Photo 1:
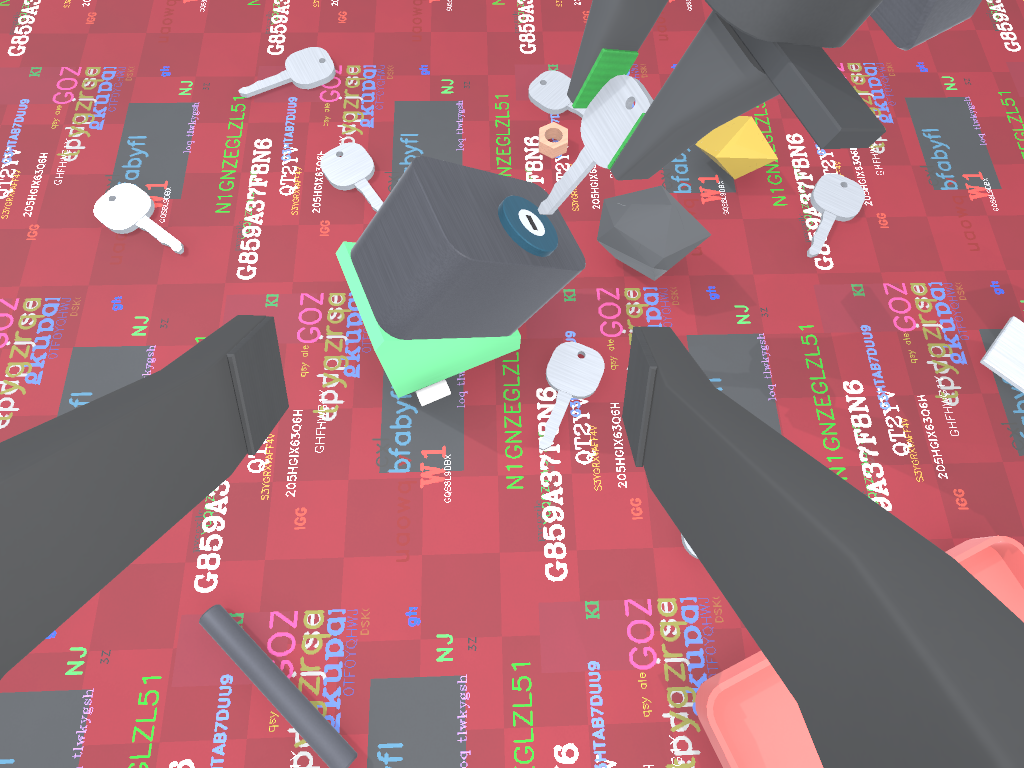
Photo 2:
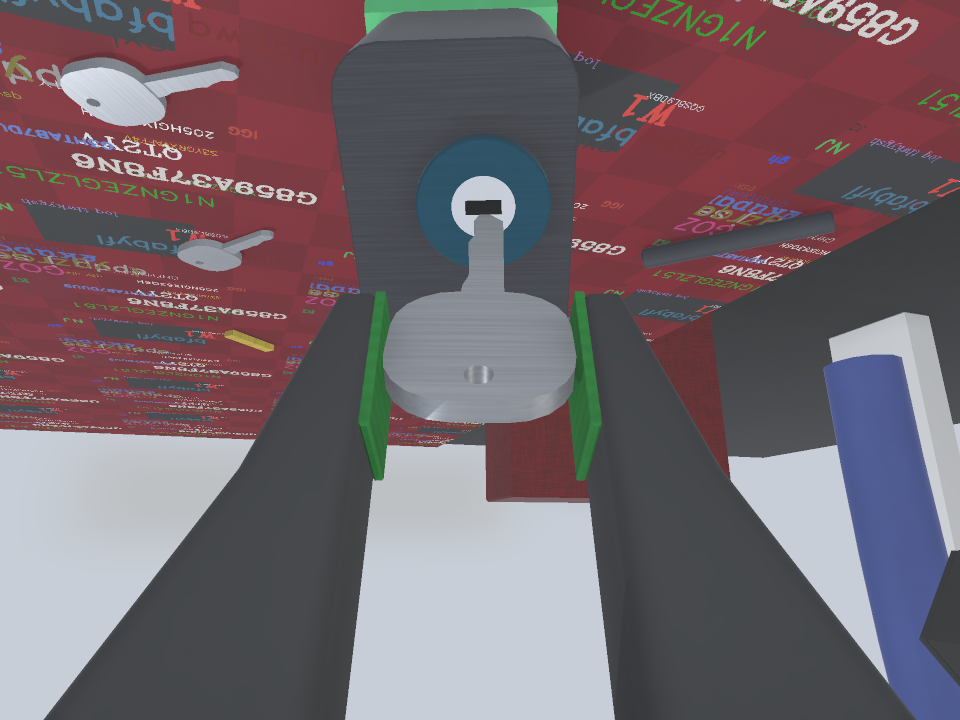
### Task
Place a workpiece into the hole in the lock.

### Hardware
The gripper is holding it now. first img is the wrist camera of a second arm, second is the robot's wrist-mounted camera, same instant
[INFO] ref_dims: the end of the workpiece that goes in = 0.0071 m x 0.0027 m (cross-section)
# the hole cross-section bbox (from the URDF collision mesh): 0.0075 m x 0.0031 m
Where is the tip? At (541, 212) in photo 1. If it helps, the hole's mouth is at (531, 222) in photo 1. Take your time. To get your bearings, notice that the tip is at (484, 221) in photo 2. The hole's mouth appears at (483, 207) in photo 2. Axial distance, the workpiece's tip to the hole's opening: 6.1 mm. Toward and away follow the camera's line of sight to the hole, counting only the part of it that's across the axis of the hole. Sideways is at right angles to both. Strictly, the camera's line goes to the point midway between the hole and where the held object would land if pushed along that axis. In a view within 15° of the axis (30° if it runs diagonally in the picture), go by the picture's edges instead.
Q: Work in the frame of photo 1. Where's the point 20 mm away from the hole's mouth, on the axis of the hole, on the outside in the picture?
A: (565, 187)

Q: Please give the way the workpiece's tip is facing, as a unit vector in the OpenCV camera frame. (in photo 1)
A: [-0.56, 0.51, 0.65]

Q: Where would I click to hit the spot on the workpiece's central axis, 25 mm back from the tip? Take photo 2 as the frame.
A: (482, 285)

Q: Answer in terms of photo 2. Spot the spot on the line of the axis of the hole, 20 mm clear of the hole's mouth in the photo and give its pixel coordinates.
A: (483, 247)

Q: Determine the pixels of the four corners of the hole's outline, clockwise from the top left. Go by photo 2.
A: (464, 200), (501, 199), (501, 214), (465, 215)

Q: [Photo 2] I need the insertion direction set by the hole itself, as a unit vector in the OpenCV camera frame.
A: [0.01, -0.56, 0.83]

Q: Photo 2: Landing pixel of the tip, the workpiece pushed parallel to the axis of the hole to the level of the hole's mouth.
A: (484, 209)

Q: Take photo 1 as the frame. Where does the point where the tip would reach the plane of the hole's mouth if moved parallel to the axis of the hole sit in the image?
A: (531, 223)

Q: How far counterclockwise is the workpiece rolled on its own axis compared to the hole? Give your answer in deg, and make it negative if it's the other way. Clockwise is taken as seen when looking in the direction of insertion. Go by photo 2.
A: -2

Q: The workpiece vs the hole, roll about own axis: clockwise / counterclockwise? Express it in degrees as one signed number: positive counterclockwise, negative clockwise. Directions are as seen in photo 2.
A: -2

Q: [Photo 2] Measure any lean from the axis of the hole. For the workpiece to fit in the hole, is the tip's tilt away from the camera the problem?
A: No

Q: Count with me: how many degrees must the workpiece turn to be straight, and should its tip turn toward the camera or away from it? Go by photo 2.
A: 3 degrees, away from the camera.

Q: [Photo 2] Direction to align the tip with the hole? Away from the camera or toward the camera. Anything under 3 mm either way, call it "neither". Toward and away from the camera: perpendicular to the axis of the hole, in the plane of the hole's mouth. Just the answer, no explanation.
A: neither

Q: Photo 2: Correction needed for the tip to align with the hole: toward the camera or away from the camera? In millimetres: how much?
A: 0.5 mm toward

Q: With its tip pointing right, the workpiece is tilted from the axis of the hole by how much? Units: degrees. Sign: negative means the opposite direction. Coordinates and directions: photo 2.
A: 1

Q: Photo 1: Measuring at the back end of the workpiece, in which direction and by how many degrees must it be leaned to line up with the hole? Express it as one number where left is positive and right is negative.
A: -2°

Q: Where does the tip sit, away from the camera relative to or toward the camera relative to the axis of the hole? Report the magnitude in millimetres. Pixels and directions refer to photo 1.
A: 0.6 mm toward
